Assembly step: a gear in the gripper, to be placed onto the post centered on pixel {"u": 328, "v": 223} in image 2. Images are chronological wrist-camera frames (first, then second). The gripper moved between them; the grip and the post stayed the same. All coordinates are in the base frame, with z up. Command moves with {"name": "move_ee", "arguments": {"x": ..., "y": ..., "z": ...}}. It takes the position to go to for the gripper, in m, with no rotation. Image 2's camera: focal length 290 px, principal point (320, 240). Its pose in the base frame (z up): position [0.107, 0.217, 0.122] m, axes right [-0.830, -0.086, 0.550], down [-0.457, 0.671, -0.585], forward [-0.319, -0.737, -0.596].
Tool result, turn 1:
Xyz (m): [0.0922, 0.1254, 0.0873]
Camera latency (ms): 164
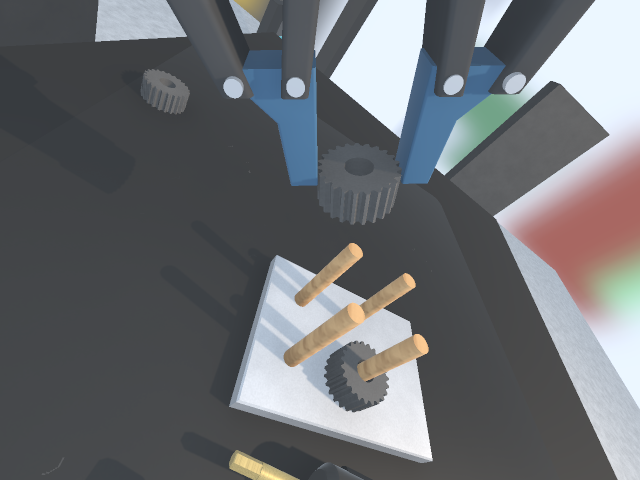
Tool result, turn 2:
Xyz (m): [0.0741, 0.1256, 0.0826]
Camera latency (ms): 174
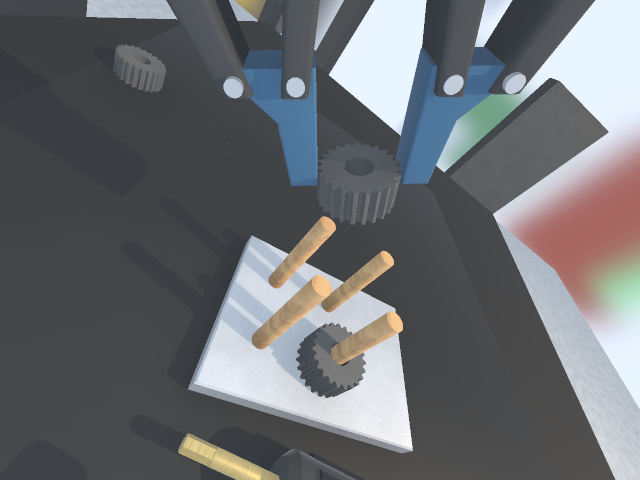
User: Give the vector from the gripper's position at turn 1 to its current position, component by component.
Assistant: [-0.0181, 0.0002, -0.0047]

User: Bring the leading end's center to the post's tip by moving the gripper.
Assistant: {"name": "move_ee", "arguments": {"x": 0.0745, "y": 0.1246, "z": 0.0650}}
